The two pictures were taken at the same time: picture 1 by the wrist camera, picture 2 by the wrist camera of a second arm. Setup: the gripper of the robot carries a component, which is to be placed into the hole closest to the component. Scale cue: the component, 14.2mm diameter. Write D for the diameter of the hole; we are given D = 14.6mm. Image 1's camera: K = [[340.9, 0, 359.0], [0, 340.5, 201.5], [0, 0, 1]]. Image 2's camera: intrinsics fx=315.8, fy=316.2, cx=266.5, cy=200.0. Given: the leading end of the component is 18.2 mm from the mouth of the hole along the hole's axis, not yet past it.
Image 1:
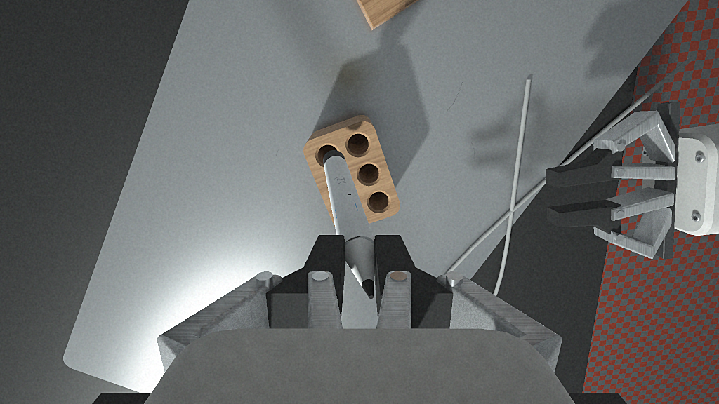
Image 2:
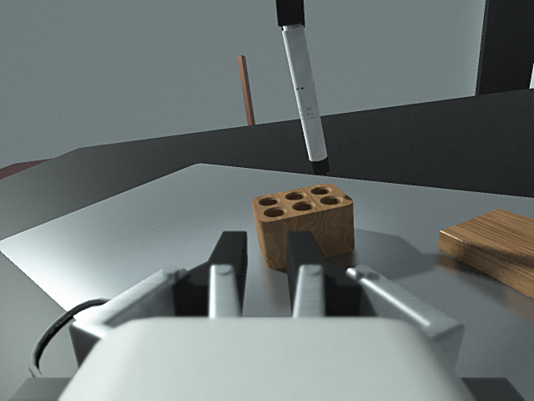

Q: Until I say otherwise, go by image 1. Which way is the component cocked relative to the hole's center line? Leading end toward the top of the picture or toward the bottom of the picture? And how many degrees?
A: Up, 6°
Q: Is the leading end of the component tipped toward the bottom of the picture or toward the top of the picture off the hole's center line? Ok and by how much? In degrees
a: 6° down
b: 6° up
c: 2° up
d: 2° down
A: b
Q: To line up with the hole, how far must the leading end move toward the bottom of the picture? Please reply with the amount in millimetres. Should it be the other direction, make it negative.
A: 1
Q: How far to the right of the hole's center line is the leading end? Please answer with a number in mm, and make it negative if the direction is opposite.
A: 5
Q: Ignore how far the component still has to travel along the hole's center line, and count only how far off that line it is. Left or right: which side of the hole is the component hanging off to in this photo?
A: right
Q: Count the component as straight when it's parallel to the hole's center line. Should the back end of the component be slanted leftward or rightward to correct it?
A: It should be slanted leftward.
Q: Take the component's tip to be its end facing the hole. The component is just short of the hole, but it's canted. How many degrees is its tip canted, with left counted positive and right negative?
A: +7°
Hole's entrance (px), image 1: (327, 155)
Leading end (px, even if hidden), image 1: (333, 160)
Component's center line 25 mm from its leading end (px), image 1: (337, 174)
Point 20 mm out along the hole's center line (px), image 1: (326, 162)
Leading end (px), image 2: (321, 171)
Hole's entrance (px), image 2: (321, 190)
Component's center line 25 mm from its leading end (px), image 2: (315, 143)
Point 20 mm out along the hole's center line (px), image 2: (319, 167)
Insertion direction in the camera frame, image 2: [0.14, 0.91, 0.38]
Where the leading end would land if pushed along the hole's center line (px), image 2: (322, 192)
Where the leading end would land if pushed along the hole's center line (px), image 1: (335, 154)
